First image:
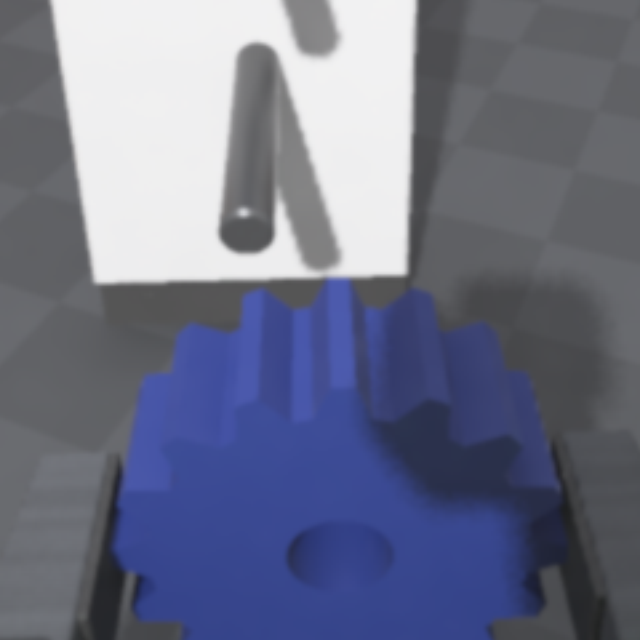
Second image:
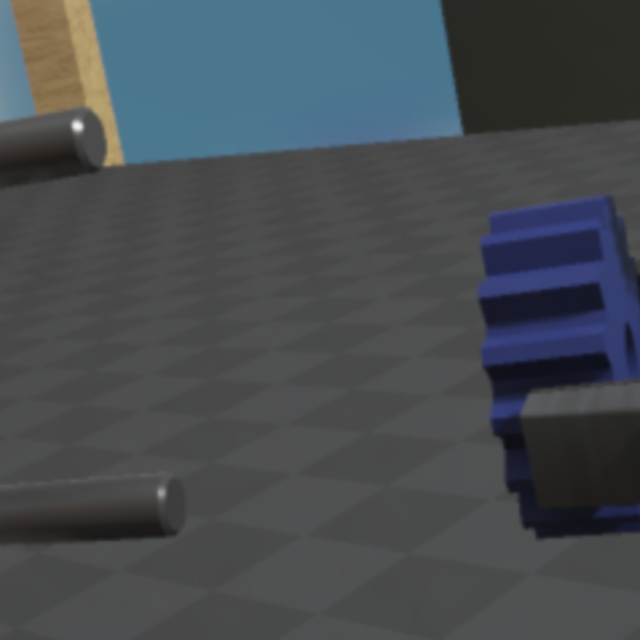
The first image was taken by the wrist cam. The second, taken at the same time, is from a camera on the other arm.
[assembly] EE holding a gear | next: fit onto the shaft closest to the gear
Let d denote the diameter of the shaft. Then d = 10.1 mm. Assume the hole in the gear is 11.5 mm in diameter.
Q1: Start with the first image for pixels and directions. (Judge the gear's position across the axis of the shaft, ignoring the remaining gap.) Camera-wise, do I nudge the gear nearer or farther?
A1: farther
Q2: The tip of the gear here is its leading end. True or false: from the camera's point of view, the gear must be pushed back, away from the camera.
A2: True
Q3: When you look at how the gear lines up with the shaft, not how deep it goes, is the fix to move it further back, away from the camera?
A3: Yes
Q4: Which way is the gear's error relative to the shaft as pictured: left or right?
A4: Right
